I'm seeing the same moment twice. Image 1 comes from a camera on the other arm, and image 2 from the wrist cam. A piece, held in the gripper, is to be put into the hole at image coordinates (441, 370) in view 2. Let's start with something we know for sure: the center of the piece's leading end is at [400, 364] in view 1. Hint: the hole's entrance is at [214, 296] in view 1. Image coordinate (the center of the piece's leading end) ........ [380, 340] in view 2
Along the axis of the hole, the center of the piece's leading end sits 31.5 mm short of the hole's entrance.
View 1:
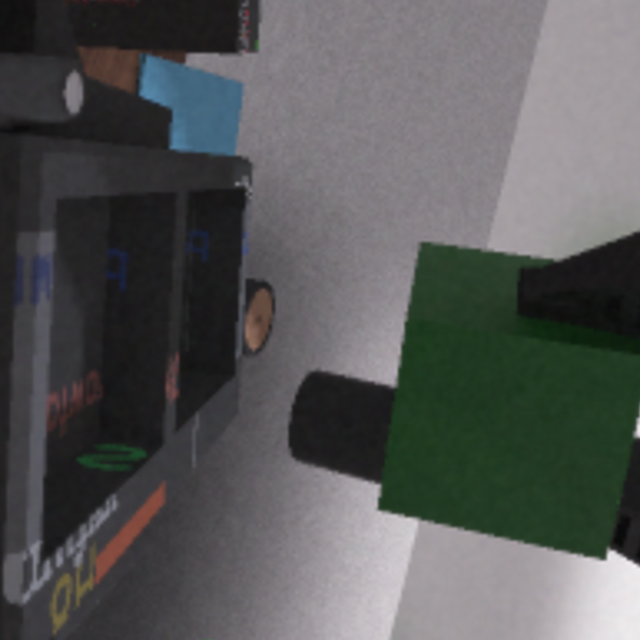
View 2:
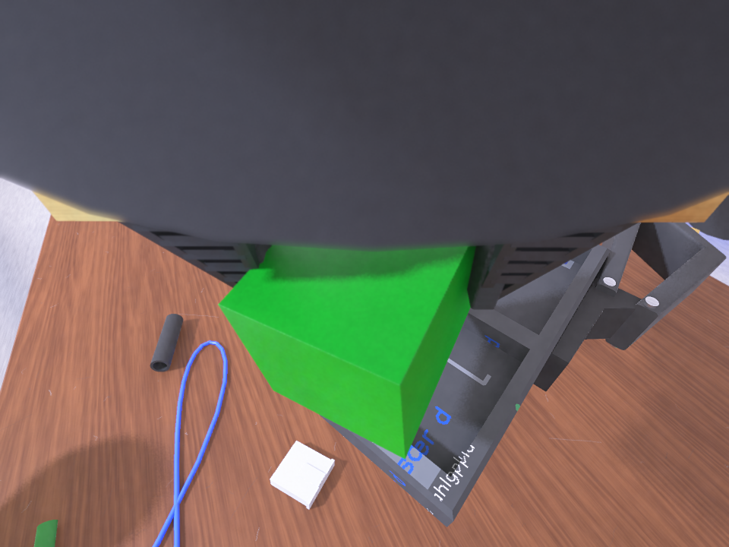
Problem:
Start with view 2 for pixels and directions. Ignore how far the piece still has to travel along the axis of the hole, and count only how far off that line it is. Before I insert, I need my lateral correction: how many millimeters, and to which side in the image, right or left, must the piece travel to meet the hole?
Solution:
18.2 mm, right
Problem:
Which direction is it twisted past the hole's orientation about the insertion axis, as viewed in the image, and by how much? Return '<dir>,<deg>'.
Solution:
counterclockwise,12
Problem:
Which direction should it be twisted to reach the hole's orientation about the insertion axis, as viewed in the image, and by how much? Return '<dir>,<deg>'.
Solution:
clockwise,12
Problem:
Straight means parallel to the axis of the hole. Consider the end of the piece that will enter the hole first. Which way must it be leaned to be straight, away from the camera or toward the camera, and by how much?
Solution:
Away from the camera, 2°
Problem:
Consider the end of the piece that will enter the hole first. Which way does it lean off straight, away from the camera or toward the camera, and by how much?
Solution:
Toward the camera, 2°
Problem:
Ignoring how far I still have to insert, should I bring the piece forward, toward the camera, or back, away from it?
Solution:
I should bring it back.
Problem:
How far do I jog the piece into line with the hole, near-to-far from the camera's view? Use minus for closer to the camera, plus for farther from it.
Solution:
+9.2 mm
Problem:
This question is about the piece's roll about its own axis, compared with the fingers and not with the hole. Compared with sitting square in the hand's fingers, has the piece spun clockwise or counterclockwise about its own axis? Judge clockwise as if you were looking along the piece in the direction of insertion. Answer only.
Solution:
Clockwise
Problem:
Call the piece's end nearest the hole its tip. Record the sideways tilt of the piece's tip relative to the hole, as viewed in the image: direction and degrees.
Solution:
Right, 4°
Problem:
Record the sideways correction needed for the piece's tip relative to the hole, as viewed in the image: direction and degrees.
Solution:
Left, 4°
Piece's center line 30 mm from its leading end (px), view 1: [580, 395]
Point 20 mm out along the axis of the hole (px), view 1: [330, 306]
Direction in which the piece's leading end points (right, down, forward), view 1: [-0.93, -0.14, 0.32]
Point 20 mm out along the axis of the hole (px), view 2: [449, 341]
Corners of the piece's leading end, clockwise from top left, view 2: [364, 259], [475, 295], [405, 459], [273, 390]
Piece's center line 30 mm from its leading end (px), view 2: [370, 259]
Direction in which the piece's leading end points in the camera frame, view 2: [0.10, 0.66, 0.75]
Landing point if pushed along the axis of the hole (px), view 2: [381, 388]
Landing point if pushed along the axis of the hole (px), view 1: [229, 346]
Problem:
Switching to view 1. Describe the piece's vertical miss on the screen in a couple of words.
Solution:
Too far down
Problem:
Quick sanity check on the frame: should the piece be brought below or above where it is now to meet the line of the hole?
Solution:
Above
